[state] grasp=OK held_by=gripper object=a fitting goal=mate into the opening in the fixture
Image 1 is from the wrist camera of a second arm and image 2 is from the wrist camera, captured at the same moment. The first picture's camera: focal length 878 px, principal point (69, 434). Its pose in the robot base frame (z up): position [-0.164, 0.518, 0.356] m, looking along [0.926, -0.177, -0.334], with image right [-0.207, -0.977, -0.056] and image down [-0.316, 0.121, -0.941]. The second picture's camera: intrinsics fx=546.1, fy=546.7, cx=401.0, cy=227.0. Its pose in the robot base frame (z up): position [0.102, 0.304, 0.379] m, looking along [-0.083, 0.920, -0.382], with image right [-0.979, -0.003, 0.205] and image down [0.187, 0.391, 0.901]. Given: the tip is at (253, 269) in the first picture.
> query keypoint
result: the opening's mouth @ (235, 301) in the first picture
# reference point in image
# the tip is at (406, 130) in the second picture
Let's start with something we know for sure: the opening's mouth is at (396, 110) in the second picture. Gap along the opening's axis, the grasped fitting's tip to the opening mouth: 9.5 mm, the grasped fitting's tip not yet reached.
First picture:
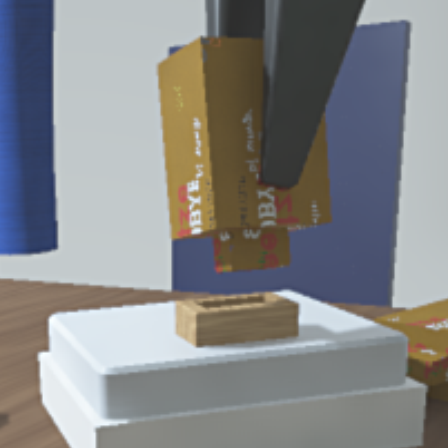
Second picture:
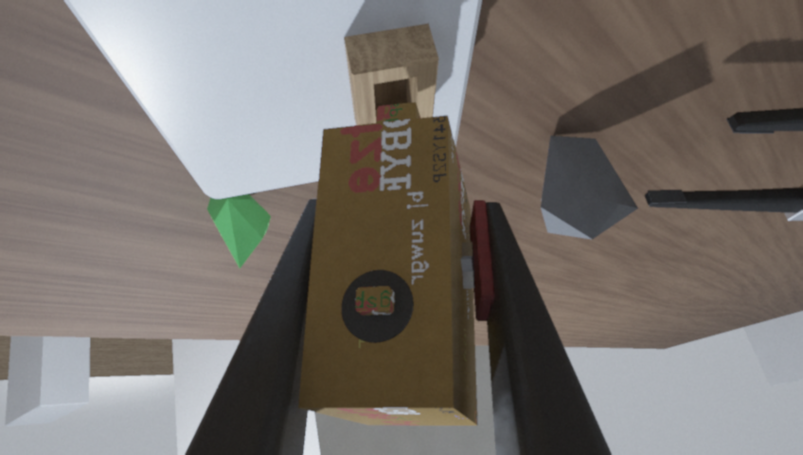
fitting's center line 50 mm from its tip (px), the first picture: (241, 98)
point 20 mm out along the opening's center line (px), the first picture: (236, 235)
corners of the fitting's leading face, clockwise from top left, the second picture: (378, 106), (415, 101), (431, 151), (399, 154)
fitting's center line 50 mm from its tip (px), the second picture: (403, 348)
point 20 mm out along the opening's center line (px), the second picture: (413, 181)
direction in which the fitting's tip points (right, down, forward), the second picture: [0.02, -0.92, 0.39]
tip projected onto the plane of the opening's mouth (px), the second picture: (398, 96)
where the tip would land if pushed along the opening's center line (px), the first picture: (252, 300)
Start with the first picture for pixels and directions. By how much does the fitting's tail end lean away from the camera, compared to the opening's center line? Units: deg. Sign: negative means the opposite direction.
12
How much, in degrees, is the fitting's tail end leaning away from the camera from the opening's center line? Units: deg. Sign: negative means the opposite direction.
12
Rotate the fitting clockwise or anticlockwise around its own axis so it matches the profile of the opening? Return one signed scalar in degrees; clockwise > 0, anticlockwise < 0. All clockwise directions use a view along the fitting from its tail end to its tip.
13
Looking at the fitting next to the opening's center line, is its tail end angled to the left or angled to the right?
left
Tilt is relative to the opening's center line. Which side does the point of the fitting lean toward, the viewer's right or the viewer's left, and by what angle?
The viewer's right, 5°
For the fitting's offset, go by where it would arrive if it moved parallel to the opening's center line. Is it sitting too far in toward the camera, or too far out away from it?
Too far out away from it
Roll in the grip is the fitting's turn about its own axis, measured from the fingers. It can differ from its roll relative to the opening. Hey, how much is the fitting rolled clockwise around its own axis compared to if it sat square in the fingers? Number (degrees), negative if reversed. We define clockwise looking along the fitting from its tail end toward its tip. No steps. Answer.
-13
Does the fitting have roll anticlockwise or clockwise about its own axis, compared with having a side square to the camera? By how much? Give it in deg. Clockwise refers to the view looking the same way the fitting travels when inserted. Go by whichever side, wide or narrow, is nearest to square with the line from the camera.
anticlockwise, 35°
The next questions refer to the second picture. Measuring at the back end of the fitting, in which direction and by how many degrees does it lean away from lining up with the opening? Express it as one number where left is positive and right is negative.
+13°
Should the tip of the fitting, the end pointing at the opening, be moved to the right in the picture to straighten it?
No
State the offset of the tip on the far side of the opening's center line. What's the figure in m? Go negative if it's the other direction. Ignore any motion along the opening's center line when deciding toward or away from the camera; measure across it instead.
-0.005
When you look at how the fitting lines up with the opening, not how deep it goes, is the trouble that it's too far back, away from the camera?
No
